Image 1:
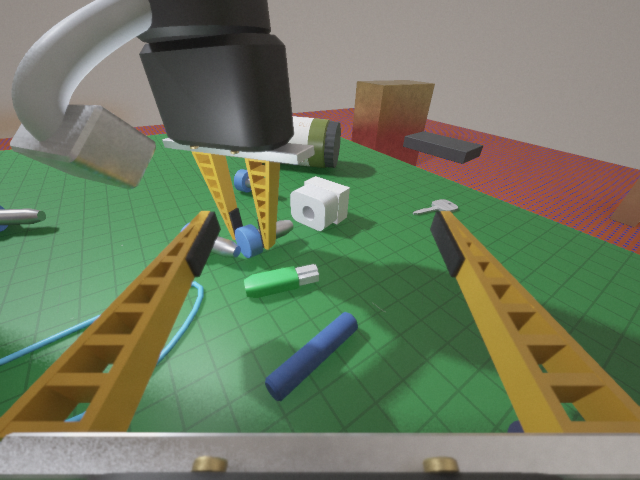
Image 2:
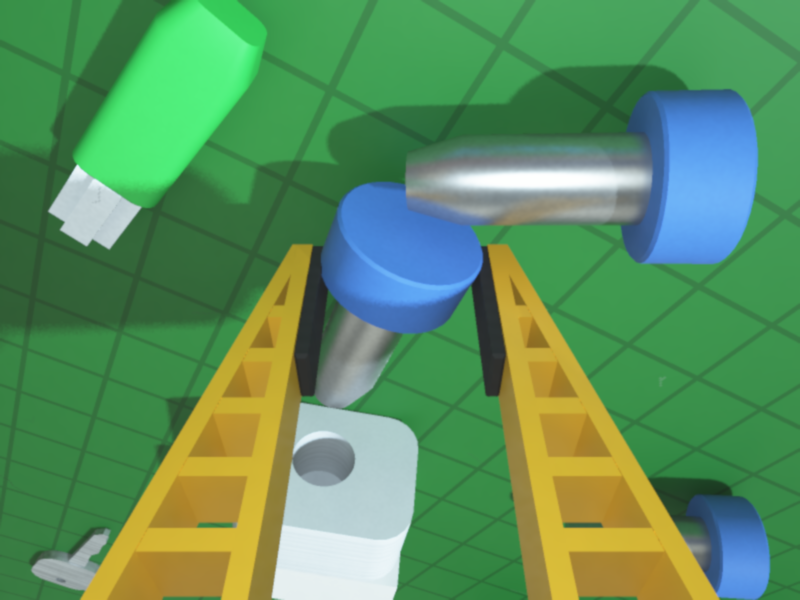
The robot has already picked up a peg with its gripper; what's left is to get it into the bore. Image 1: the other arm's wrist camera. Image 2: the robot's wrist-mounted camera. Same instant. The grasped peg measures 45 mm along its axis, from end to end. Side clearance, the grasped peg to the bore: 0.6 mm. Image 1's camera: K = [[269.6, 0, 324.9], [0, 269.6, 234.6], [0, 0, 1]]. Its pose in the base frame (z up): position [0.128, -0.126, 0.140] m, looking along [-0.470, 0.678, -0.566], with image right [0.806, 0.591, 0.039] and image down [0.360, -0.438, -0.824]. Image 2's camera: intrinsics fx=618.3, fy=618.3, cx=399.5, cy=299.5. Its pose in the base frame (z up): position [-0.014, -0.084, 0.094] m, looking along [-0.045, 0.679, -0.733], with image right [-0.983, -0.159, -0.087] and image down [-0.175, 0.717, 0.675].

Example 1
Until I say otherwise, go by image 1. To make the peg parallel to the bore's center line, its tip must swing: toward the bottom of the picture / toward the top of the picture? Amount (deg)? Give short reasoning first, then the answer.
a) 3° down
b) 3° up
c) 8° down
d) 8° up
Tip at (290, 224)
30 mm back along its center line: (260, 236)
If it were straight, that would be at (264, 240)
The difference has a component of 5.5 px toward the top of the picture
At about 1.26 px/mm, that's 5.5 / 1.26 = 4.4 mm
Its tail end leans asin(4.4 / 30) = 8° that way, so its tip points toward the bottom of the picture
Final answer: d

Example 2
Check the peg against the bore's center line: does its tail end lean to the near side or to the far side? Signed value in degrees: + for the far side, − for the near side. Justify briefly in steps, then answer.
If it were straight, the peg would be seen about 52° from end-on
It's seen about 60° from end-on
Its tail end leans 60 - 52 = 8° to the far side, so its tip points to the near side
Final answer: 8

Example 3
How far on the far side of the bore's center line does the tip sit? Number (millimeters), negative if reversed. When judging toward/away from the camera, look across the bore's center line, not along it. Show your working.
Image 1: tip at (290, 224), bore at (308, 213)
Image 2: tip at (333, 390), bore at (324, 457)
Let g be the gap along the axis, d the offset away from image 1's camera, and s the offset downward in image 1
s ≈ 0.6 mm
In image 1 it looks 18.5 mm out along the axis: 0.74 g + 0.67 d = 18.5
In image 2 it looks 0.1 mm across the axis (right is positive): 0.77 d - 0.63 s = 0.1
Solving: g = 24.4 mm, d = 0.6 mm
Final answer: 0.6

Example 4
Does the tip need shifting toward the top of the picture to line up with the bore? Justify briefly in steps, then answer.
Tip at (290, 224), bore at (308, 213)
Gap along the axis ≈ 24.4 mm
Pushed straight in, it lands at (308, 214)
Its miss has a component of 0.7 px toward the bottom of the picture
Scale that way ≈ 1.08 px/mm
Offset = 0.7 / 1.08 = 0.6 mm
Final answer: Yes
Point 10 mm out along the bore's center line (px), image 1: (301, 217)
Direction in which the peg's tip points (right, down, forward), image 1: [0.74, -0.35, 0.58]
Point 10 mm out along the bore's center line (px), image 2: (327, 433)
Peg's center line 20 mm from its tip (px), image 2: (363, 330)
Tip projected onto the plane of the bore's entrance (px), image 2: (324, 454)

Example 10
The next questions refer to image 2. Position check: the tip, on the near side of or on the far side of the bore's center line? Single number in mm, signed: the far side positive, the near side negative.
0.9

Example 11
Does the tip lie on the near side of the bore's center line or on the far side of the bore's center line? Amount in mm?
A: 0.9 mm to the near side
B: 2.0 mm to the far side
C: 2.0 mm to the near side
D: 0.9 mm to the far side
D
